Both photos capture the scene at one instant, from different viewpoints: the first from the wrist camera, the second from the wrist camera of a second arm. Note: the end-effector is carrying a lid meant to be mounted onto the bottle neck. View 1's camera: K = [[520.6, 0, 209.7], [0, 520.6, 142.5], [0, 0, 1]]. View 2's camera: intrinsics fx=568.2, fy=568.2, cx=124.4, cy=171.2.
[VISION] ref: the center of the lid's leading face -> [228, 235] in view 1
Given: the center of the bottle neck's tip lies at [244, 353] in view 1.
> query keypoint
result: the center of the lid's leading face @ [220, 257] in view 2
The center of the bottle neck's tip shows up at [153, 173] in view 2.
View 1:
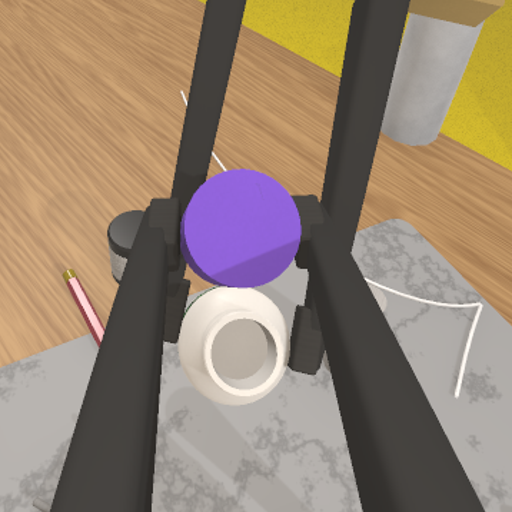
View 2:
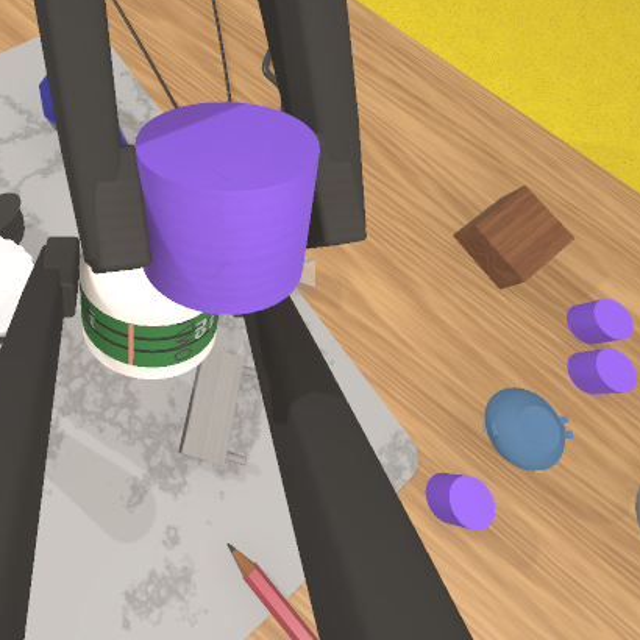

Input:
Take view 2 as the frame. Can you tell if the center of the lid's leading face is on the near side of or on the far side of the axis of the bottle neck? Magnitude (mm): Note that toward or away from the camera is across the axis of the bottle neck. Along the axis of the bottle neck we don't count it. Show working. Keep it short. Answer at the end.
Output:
Leading end at [220, 257], bottle neck at [153, 173]
Gap along the axis ≈ 0.9 mm
Pushed straight on, it lands at [219, 261]
Its miss has a component of 82.1 px to the near side
Scale that way ≈ 3.19 px/mm
Offset = 82.1 / 3.19 = 25.7 mm
Answer: near side, 25.7 mm
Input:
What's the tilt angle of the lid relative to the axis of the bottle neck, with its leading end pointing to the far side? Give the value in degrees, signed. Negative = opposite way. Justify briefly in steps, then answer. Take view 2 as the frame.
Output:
If it were straight, the lid would be seen about 50° from end-on
It's seen about 49° from end-on
Its back end leans 50 - 49 = 1° to the near side, so its leading end points to the far side
Answer: 1
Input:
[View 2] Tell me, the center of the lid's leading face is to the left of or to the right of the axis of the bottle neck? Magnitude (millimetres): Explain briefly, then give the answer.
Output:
Leading end at [220, 257], bottle neck at [153, 173]
Gap along the axis ≈ 0.9 mm
Pushed straight on, it lands at [219, 261]
Its miss has a component of 71.0 px right
Scale that way ≈ 5.47 px/mm
Offset = 71.0 / 5.47 = 13.0 mm
Answer: right, 13.0 mm
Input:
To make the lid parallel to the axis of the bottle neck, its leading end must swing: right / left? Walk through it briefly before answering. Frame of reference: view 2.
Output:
Leading end at [220, 257]
20 mm back along its center line: [224, 151]
If it were straight, that would be at [232, 150]
The difference has a component of 8.1 px left
At about 7.03 px/mm, that's 8.1 / 7.03 = 1.2 mm
Its back end leans asin(1.2 / 20) = 3° that way, so its leading end points right
Answer: left
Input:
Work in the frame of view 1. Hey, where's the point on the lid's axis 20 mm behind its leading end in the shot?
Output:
[242, 227]
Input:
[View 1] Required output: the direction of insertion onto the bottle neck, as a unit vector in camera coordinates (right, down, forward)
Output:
[-0.06, 0.27, 0.96]
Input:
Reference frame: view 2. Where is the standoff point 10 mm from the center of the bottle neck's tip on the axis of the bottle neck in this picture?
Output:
[155, 129]
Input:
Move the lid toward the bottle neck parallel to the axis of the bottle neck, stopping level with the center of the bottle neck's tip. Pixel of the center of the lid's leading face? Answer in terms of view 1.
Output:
[228, 235]
